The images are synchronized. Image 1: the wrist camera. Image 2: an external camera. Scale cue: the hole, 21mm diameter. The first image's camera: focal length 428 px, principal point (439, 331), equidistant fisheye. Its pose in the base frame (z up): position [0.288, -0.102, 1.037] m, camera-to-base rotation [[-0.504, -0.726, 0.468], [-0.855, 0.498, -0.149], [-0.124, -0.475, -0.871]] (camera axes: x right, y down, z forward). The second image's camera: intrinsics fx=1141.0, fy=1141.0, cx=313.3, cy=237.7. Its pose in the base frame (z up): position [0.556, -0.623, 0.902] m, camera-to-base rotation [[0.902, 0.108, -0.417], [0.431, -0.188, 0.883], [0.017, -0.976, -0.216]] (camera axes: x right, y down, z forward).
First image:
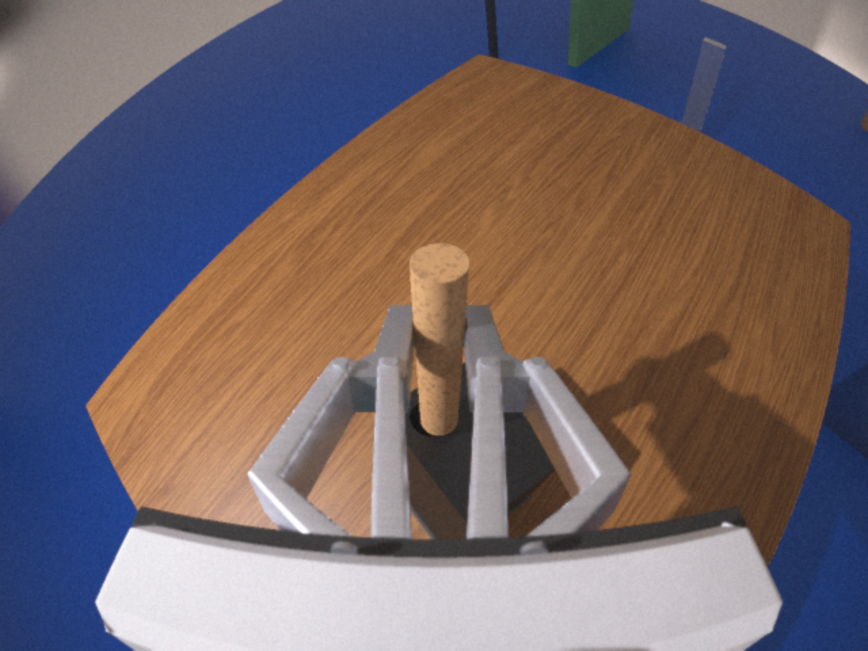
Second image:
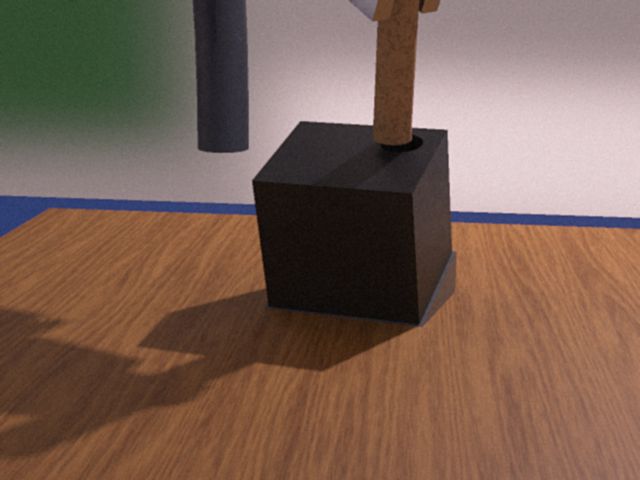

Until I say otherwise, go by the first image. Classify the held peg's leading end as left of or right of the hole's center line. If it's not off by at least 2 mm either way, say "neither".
right

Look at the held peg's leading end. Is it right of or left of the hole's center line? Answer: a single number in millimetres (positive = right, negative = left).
5

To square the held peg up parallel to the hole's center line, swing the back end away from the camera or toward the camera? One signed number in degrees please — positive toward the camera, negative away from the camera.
-2

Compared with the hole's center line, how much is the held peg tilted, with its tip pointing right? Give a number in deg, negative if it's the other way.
8

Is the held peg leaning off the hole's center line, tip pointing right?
yes
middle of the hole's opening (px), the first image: (430, 418)
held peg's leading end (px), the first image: (439, 418)
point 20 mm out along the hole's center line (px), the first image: (435, 398)
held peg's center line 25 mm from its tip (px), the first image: (439, 393)
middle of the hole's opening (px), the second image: (401, 143)
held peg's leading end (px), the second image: (391, 137)
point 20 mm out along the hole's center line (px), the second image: (399, 105)
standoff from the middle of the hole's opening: 4 mm
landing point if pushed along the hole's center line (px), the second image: (392, 144)
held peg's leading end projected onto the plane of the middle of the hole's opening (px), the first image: (438, 422)
